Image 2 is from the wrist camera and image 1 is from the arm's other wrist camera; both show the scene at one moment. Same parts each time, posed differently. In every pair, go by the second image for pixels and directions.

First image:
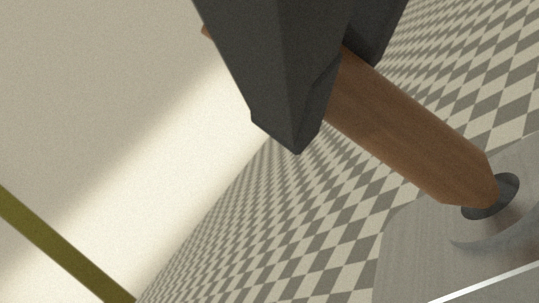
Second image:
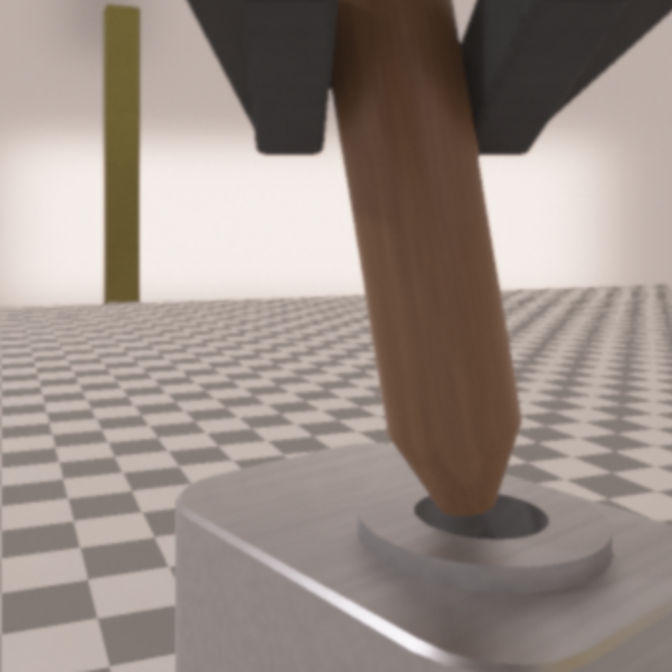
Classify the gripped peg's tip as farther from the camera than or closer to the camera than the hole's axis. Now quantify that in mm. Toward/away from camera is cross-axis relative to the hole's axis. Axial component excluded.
Closer, 3 mm

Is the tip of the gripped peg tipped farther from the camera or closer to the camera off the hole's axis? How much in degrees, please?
Farther, 2°
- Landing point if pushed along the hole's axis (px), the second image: (466, 521)

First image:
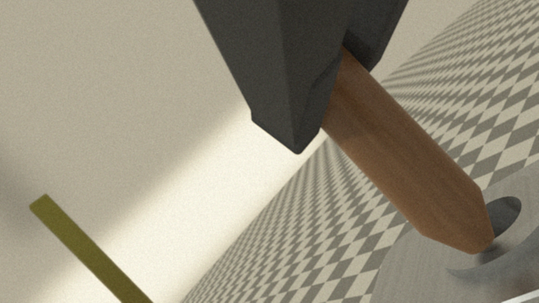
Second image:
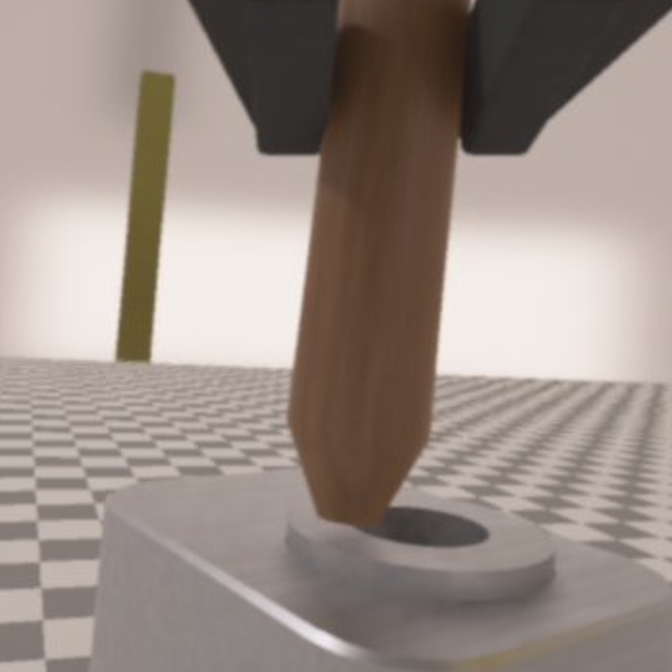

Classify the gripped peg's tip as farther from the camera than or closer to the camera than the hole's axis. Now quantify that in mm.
Closer, 6 mm

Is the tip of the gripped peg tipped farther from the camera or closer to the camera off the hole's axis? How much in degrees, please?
Closer, 5°
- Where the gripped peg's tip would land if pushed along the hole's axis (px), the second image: (346, 534)

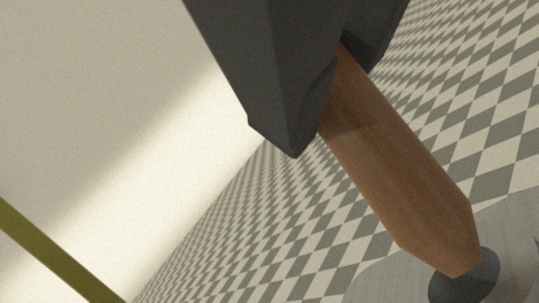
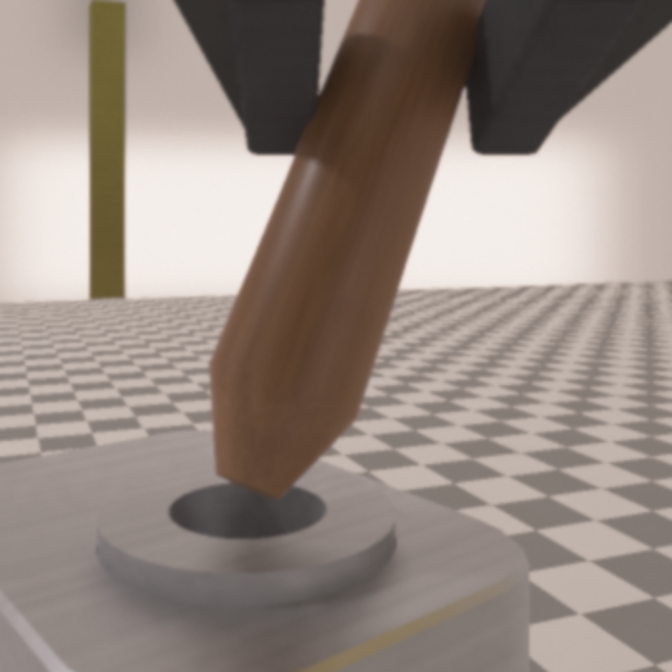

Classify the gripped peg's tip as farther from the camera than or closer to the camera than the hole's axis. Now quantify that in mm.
Closer, 4 mm

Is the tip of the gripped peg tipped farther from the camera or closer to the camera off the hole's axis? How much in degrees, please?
Closer, 22°
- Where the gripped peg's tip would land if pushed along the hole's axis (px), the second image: (247, 525)
